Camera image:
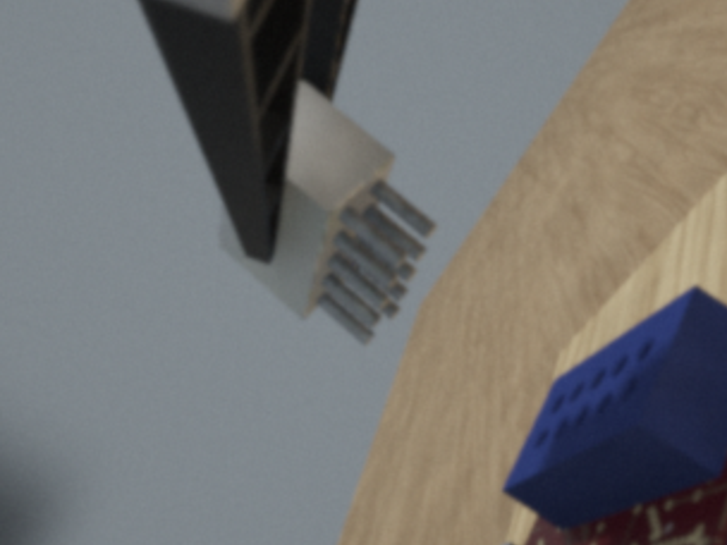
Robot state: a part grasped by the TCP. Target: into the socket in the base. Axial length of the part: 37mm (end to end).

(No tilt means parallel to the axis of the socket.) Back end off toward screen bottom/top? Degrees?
Toward screen top, 7.0°
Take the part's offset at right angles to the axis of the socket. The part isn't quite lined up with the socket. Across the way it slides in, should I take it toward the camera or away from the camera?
toward
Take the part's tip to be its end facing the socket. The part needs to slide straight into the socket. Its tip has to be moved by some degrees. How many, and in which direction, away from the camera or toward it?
12.3 degrees, away from the camera.
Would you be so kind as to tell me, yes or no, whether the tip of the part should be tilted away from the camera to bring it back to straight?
Yes
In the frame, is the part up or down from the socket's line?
It's down from the line in the frame.
